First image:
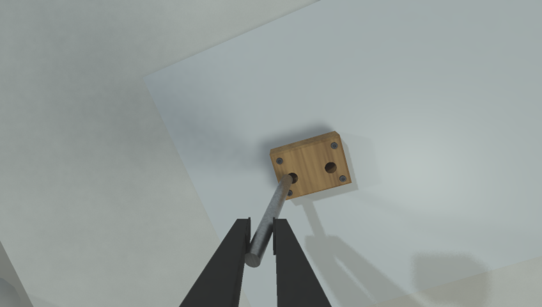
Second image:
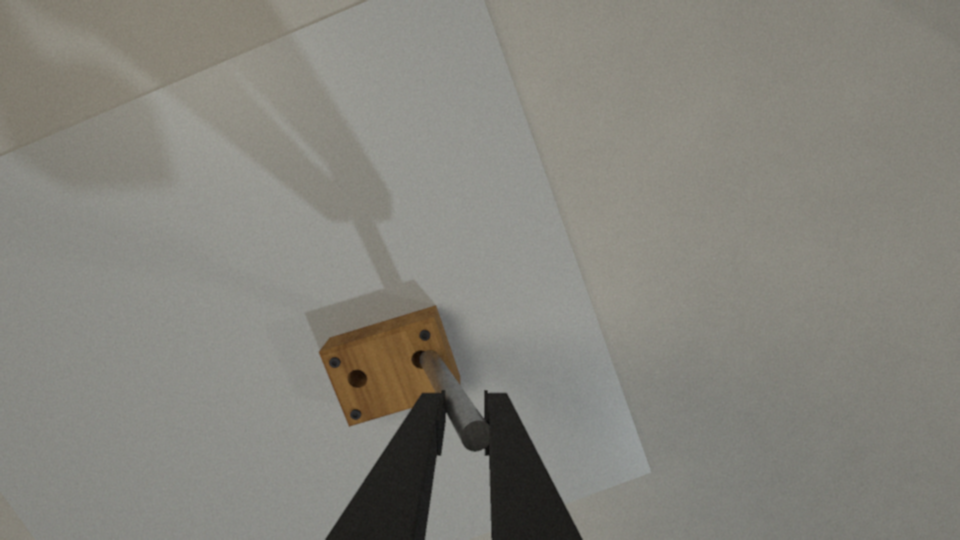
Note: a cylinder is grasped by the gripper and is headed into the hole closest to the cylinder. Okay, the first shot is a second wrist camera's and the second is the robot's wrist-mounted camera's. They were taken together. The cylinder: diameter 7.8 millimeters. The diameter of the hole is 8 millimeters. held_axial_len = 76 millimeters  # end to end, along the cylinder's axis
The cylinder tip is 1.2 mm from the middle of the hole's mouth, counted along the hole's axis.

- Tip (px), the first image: (287, 179)
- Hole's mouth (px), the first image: (292, 178)
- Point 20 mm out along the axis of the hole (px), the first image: (293, 189)
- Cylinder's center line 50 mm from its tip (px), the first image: (267, 223)
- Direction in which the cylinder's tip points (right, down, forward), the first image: [0.25, -0.35, 0.90]
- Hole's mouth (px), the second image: (421, 359)
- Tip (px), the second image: (429, 359)
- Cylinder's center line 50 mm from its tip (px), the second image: (455, 401)
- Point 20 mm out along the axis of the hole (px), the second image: (416, 381)
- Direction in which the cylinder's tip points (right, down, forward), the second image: [-0.25, -0.06, 0.97]
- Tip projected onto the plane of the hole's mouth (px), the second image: (429, 358)
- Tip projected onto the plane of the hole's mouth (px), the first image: (287, 178)
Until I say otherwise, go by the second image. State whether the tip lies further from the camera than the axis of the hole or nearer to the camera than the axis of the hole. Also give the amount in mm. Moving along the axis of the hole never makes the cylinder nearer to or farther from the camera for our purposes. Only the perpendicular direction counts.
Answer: Nearer, 1.1 mm
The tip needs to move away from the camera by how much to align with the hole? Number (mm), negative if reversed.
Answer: 1.1
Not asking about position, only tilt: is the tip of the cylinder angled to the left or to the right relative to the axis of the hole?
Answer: Left
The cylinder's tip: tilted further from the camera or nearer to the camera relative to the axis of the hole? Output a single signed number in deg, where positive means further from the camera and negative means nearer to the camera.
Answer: 11
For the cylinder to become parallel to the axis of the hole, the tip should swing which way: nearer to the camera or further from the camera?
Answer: Nearer
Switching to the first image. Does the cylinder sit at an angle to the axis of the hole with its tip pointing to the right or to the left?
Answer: Right
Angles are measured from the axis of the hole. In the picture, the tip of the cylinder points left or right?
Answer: right
